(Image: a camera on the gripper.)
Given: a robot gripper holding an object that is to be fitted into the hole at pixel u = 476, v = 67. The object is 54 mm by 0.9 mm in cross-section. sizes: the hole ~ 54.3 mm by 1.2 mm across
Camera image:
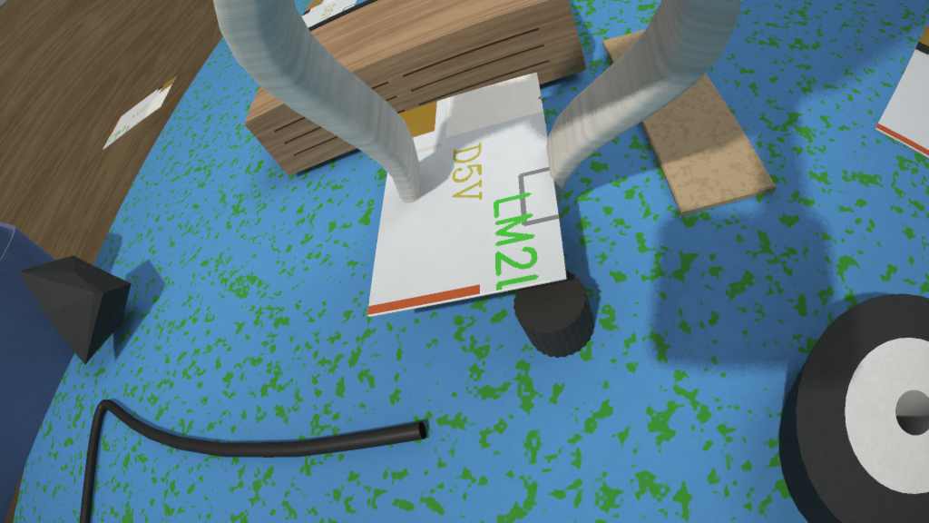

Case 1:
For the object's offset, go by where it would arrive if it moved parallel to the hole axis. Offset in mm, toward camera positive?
-1 mm
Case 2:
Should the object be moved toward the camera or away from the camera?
toward the camera
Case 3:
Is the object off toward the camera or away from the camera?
away from the camera
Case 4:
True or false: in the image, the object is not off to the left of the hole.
False
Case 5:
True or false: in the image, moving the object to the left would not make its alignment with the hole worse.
False
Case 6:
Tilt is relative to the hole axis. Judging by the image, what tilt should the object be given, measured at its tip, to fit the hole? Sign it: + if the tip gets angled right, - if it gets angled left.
-5°
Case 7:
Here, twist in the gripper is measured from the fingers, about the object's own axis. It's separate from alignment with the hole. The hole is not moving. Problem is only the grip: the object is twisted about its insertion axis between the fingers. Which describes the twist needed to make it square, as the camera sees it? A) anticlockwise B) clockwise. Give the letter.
B
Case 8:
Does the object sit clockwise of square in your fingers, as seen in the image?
No
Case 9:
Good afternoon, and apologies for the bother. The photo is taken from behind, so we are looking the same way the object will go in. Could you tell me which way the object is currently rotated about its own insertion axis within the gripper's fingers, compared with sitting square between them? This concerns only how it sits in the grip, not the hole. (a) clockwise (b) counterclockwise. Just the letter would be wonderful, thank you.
b
